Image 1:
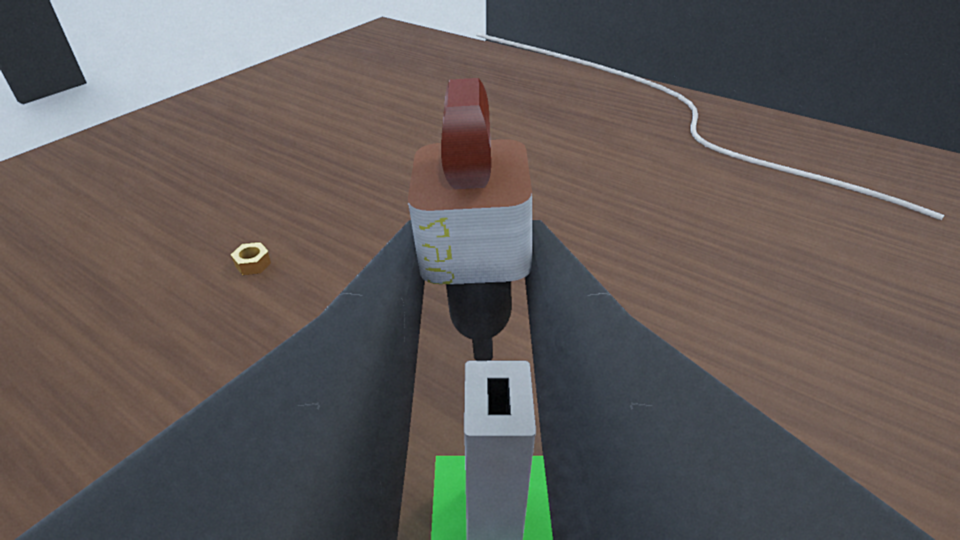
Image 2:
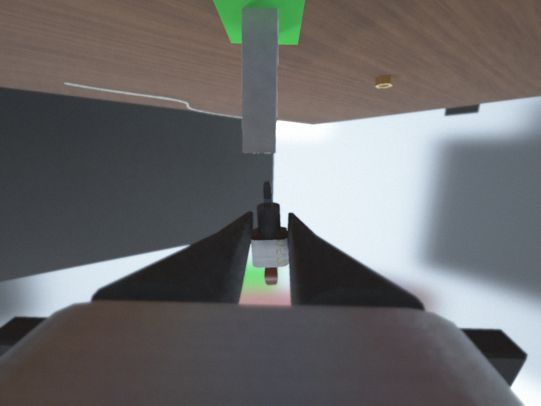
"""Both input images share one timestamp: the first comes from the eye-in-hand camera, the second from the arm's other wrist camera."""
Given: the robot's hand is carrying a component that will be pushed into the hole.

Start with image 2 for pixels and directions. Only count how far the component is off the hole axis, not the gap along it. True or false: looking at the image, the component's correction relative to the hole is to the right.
False
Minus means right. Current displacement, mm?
-3.0 mm
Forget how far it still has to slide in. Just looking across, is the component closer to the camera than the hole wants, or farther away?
farther away
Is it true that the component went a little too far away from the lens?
Yes
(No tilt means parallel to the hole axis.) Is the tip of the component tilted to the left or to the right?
The tip is tilted to the left.
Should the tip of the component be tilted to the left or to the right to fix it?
The tip should be tilted to the right.
